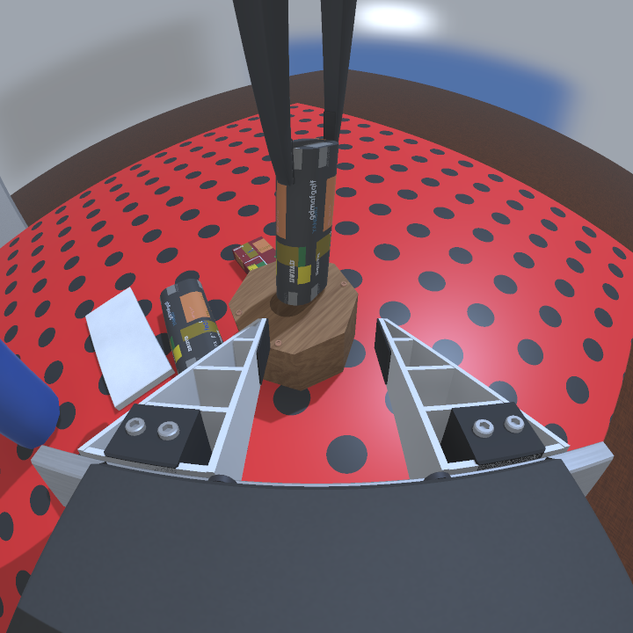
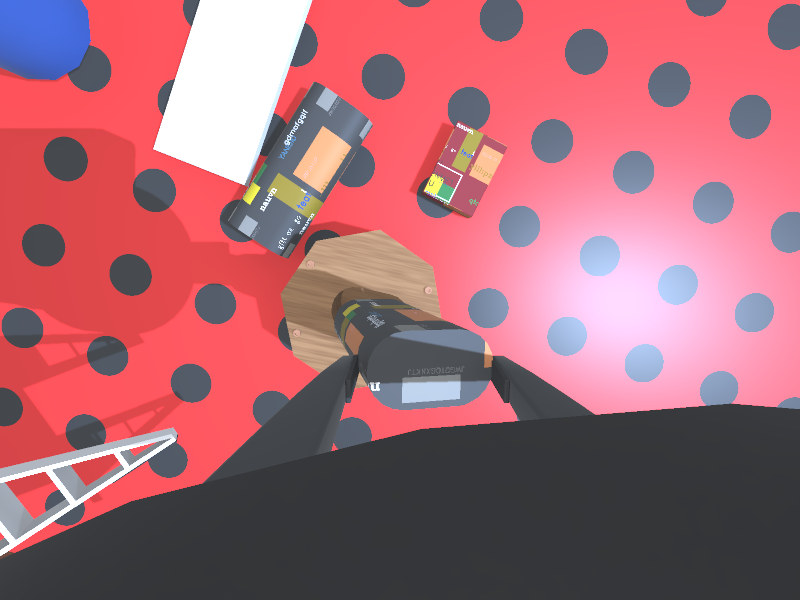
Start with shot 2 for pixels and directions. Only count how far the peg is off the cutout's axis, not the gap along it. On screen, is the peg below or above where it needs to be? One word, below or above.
below
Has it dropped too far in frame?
Yes
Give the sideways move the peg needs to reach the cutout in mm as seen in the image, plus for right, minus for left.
-2.3 mm
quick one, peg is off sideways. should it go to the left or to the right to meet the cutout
to the left
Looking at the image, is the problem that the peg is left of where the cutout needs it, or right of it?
It's right of it.
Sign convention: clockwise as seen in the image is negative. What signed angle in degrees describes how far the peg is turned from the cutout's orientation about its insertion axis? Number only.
12
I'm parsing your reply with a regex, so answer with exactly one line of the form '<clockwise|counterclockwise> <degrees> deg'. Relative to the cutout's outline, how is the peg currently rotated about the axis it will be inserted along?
counterclockwise 12 deg
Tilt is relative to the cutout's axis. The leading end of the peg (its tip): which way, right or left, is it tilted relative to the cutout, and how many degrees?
Left, 13°
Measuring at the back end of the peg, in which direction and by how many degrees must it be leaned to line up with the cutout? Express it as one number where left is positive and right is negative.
+13°
